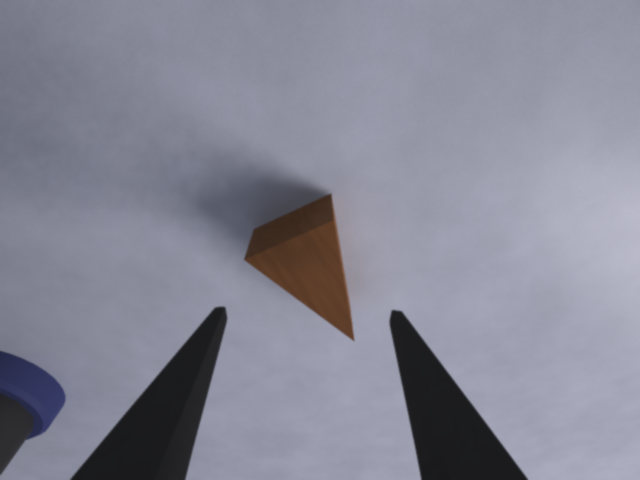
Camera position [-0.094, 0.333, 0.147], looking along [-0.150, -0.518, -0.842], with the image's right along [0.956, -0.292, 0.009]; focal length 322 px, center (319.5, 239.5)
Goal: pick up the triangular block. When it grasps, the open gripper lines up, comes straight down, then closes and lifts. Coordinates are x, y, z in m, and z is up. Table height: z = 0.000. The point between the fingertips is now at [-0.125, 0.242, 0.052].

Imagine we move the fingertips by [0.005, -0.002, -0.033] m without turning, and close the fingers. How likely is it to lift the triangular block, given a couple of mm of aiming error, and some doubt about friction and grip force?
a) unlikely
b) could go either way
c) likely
c
